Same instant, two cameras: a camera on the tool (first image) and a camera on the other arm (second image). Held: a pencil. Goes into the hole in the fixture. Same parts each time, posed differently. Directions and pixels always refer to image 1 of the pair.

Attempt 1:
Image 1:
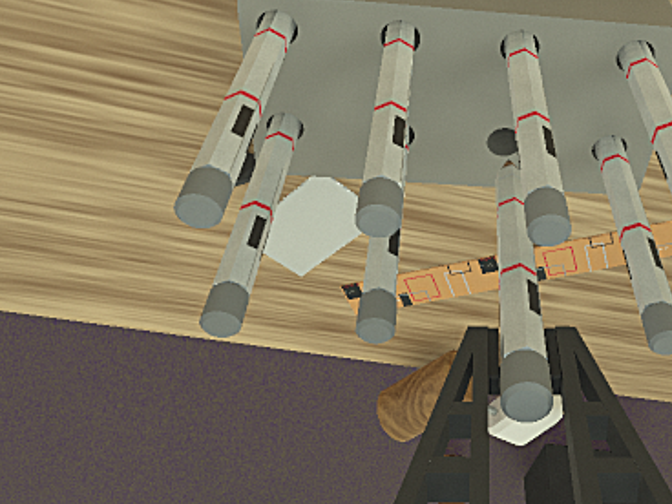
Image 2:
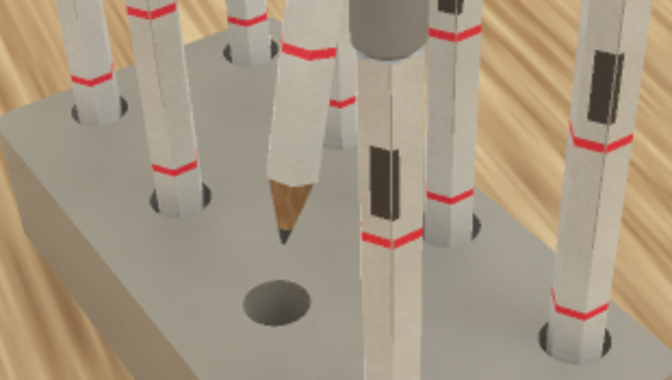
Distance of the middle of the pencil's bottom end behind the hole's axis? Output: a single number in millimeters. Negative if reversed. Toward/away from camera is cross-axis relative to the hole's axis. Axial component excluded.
-2

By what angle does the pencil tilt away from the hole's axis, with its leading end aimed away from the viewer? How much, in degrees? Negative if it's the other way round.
14

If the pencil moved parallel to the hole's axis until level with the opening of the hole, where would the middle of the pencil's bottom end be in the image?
(506, 137)

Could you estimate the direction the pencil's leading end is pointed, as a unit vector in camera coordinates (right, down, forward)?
[0.01, -0.40, 0.92]

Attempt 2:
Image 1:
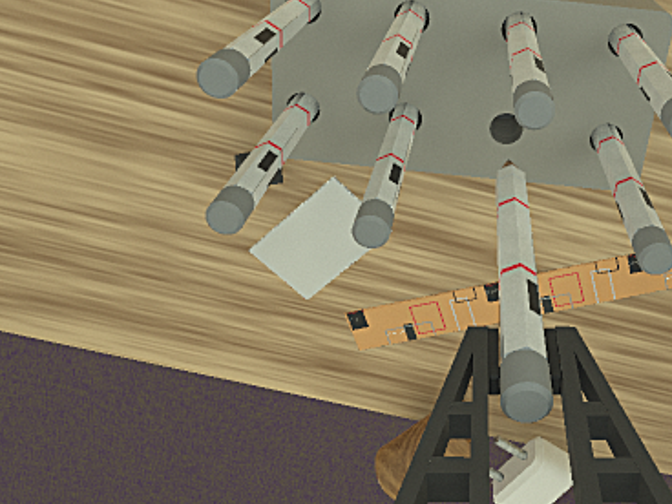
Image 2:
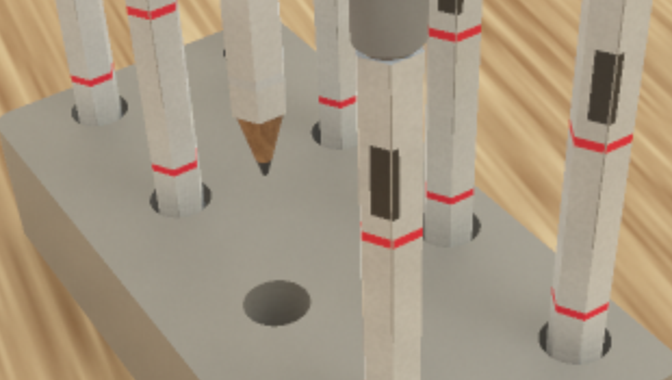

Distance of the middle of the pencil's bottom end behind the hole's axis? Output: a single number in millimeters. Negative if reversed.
0

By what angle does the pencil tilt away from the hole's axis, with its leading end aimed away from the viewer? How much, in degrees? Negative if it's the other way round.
0

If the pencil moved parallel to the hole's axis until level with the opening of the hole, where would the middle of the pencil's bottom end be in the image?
(506, 128)

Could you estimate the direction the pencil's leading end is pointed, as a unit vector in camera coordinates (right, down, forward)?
[0.01, -0.40, 0.92]

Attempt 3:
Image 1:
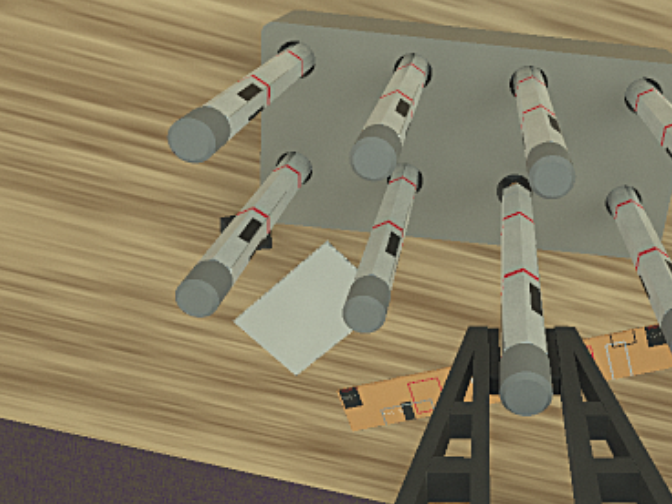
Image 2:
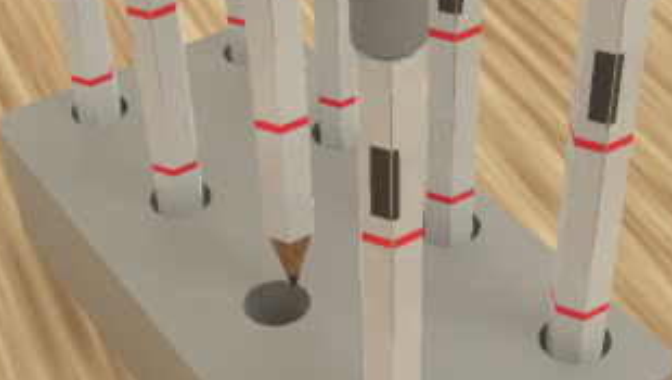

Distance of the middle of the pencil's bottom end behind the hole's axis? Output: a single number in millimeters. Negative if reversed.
-4

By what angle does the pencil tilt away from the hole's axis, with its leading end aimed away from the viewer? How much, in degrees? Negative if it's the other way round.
1

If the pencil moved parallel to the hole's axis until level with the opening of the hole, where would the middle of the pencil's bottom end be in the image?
(514, 180)

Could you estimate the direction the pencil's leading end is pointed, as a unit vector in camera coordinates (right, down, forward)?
[0.03, -0.31, 0.95]

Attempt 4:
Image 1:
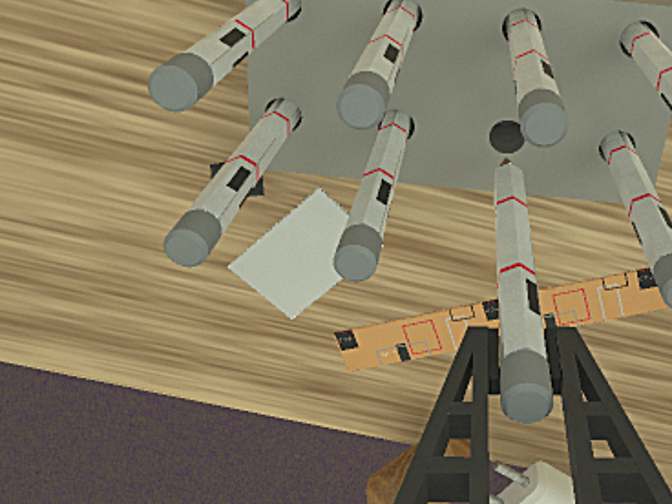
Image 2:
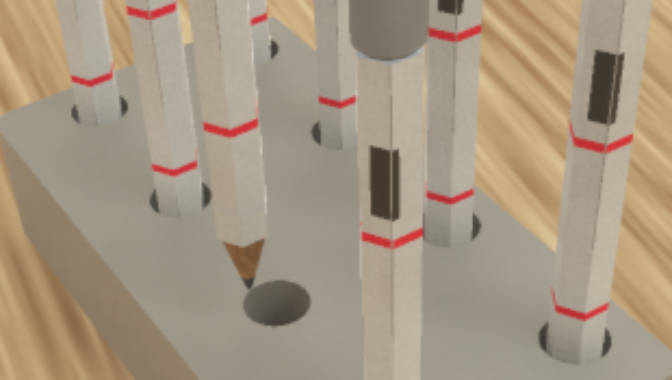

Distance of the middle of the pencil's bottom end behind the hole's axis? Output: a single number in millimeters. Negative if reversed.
5

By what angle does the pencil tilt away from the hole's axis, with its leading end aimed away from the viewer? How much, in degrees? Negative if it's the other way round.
0

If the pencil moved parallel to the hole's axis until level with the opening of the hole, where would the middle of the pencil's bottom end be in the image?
(505, 151)

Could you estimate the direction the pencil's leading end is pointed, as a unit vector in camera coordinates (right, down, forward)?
[0.00, -0.41, 0.91]

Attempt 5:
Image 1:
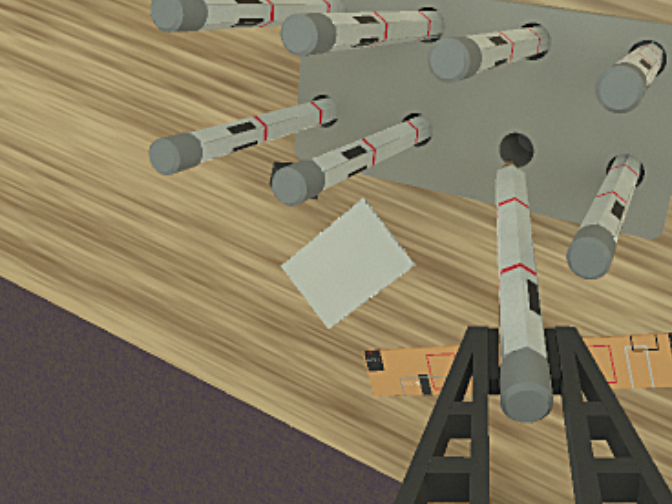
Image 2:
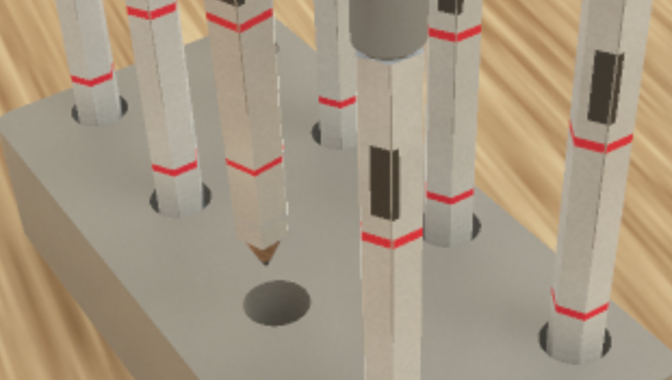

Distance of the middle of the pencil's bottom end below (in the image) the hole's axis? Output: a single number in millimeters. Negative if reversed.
2

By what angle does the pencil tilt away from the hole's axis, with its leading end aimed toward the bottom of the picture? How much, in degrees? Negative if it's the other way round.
-11

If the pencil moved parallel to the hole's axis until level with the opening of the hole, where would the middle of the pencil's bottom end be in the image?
(516, 154)

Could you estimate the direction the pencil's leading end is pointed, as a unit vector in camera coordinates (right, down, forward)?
[0.01, -0.40, 0.92]
